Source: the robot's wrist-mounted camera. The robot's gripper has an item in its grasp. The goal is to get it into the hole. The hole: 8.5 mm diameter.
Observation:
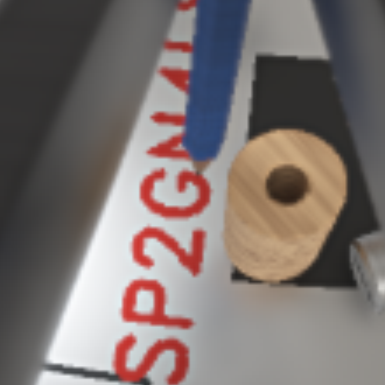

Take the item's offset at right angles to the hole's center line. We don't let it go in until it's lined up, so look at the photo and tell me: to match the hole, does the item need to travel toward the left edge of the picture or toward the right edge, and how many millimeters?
Toward the right edge, 17.4 mm
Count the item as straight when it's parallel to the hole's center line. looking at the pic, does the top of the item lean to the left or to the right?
right
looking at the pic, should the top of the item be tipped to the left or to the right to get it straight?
left
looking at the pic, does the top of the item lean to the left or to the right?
right
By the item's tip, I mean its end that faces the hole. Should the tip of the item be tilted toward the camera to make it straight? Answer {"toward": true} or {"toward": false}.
{"toward": false}
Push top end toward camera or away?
toward
